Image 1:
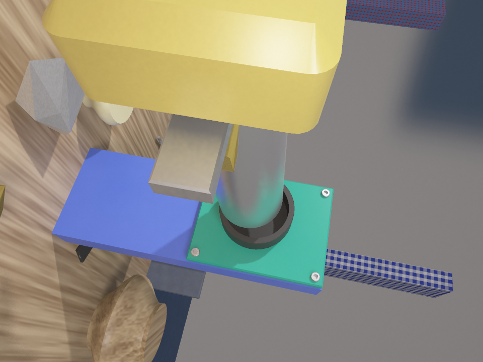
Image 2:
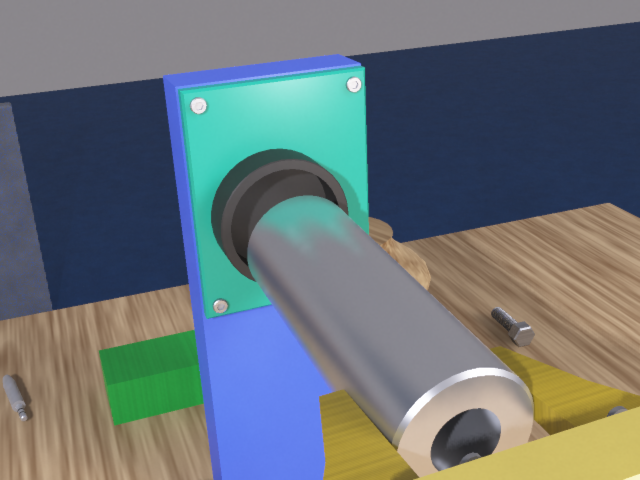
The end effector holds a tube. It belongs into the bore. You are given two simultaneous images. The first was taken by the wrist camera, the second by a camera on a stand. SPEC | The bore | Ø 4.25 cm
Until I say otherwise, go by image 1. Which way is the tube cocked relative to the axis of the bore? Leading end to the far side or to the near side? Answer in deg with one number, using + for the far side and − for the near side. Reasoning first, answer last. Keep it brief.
If it were straight, the tube would be seen about 23° from end-on
It's seen about 23° from end-on
Its tail end leans 23 - 23 = 0°
Answer: 0
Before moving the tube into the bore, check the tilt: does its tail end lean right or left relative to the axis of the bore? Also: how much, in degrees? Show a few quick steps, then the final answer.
Leading end at (250, 197)
50 mm back along its center line: (245, 158)
If it were straight, that would be at (250, 159)
The difference has a component of 4.6 px left
At about 2.0 px/mm, that's 4.6 / 2.0 = 2.3 mm
Its tail end leans asin(2.3 / 50) = 3° that way, so its leading end points right
Answer: Left, 3°
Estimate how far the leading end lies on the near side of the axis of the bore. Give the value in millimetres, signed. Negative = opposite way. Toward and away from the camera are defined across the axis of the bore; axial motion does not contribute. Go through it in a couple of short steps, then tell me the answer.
Image 1: leading end at (250, 197), bore at (256, 206)
Image 2: leading end at (300, 247), bore at (286, 224)
Let g be the gap along the axis, d the offset away from image 1's camera, and s the offset to the right in image 1
s ≈ -3.9 mm
In image 1 it looks 5.4 mm out along the axis: 0.36 g + 0.93 d + 0.02 s = 5.4
In image 2 it looks 9.4 mm out along the axis: 0.47 g - 0.39 d - 0.79 s = 9.4
Solving: g = 13.9 mm, d = 0.5 mm
Answer: -0.5
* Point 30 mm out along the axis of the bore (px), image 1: (257, 187)
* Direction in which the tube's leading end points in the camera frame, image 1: [0.07, 0.44, 0.90]
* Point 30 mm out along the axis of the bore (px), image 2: (315, 254)
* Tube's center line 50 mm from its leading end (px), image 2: (356, 313)
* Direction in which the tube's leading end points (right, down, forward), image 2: [-0.36, -0.40, 0.84]
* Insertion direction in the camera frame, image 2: [-0.36, -0.36, 0.86]
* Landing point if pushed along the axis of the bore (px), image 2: (287, 234)
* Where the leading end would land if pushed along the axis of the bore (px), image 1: (250, 205)
